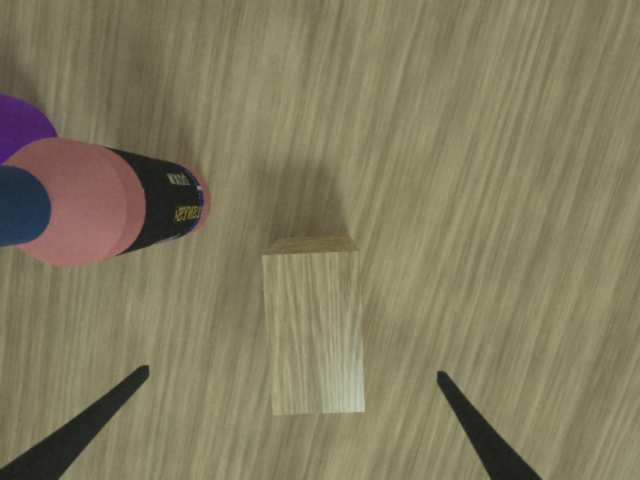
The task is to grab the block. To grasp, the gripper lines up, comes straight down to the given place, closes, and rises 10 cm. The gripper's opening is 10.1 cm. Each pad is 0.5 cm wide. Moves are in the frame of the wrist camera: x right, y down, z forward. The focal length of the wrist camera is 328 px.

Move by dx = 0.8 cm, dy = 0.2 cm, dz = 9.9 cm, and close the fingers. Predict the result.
It's held firmly, and lifts cleanly.
